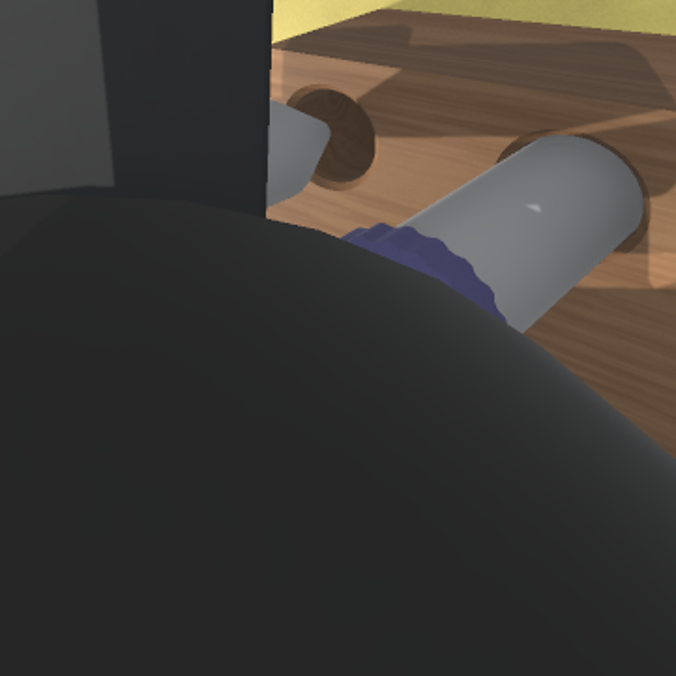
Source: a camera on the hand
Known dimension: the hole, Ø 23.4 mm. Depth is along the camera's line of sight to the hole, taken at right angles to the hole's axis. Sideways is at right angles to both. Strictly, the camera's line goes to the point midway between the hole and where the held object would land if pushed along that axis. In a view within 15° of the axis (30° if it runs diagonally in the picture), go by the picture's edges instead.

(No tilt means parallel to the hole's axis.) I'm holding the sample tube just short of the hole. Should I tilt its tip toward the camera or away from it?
Toward the camera.
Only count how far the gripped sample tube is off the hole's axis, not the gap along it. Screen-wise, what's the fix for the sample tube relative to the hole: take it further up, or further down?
Take it further down on the screen.
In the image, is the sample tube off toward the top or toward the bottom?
Top
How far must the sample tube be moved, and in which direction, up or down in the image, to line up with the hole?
1.9 mm down
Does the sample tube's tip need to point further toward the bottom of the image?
No
